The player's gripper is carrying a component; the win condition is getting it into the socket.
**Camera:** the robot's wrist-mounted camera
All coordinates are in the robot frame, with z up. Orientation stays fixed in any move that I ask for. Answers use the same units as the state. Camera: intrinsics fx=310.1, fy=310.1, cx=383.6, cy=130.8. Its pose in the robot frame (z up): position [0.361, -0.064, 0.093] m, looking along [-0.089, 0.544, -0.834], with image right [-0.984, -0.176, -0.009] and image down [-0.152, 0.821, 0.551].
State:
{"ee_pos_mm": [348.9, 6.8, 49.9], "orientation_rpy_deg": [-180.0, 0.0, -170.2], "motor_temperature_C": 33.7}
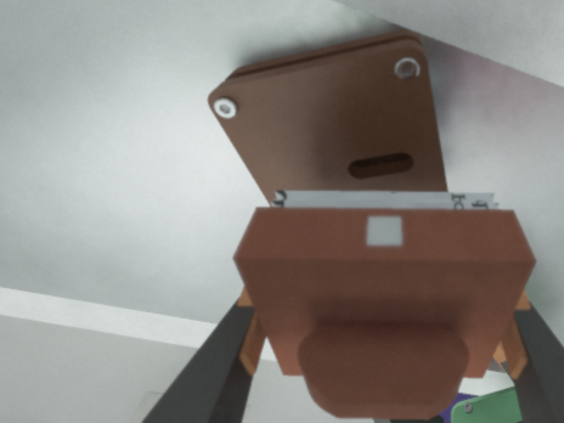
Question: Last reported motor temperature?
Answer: 33.7 C
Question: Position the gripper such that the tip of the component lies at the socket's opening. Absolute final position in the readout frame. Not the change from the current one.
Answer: [351.3, 1.4, 41.0]
